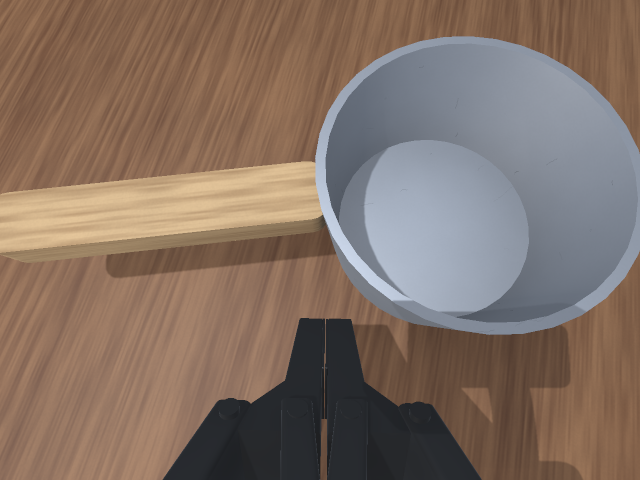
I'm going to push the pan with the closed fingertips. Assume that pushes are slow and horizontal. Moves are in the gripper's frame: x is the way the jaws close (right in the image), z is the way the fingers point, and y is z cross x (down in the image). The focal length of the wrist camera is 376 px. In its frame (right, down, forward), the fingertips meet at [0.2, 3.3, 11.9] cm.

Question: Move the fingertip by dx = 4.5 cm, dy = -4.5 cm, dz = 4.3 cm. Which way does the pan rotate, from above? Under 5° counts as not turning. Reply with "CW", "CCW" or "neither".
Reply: neither

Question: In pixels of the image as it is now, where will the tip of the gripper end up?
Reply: [450, 166]

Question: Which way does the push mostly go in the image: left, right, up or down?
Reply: up

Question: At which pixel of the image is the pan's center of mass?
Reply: [426, 208]

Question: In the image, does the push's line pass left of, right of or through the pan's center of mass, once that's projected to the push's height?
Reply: Through it

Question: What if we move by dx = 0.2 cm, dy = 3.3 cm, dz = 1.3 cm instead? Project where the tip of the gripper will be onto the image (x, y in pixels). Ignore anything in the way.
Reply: [330, 385]

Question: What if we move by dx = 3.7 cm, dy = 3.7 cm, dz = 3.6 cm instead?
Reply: [408, 351]

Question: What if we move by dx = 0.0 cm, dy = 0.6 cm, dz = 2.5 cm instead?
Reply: [325, 308]

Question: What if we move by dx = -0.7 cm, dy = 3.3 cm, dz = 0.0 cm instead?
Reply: [305, 414]

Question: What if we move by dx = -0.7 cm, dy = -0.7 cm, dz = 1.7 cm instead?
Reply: [304, 292]
